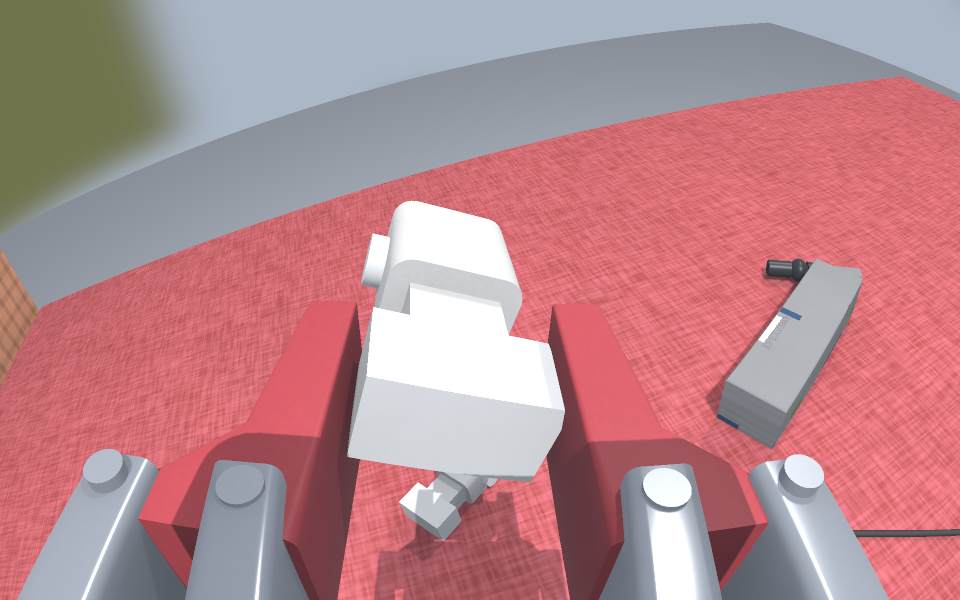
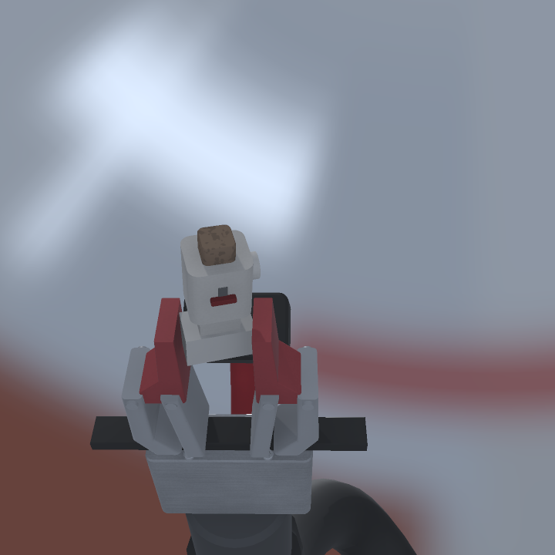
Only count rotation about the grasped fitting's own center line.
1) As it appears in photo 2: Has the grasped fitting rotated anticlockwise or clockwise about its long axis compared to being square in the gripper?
Anticlockwise

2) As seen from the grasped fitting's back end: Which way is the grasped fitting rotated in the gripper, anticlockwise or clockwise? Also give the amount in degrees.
Clockwise, 16°

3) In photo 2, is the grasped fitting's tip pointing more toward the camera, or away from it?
Toward

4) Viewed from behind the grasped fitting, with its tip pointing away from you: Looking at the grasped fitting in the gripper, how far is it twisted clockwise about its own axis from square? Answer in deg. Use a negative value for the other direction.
16

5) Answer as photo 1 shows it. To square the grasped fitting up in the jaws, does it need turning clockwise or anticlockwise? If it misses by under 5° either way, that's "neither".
Anticlockwise
